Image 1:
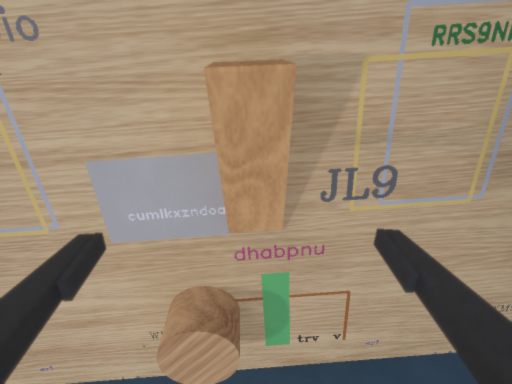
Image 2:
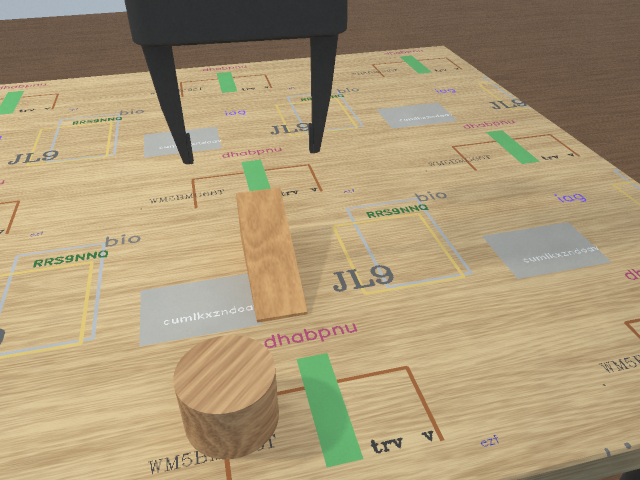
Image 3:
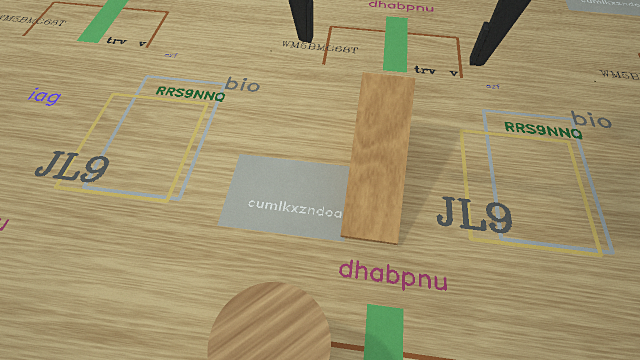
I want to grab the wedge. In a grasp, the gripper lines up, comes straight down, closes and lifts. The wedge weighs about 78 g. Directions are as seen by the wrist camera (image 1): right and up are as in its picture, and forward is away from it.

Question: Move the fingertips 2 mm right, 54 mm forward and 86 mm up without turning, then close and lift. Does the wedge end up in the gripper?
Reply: No.

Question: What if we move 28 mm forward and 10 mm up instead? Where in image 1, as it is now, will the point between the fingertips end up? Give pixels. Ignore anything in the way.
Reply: (245, 204)

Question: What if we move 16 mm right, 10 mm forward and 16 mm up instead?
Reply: (288, 189)

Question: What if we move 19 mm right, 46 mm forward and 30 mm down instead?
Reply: (284, 285)

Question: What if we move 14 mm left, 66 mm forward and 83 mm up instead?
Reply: (222, 70)

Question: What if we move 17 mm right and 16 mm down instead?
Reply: (294, 285)
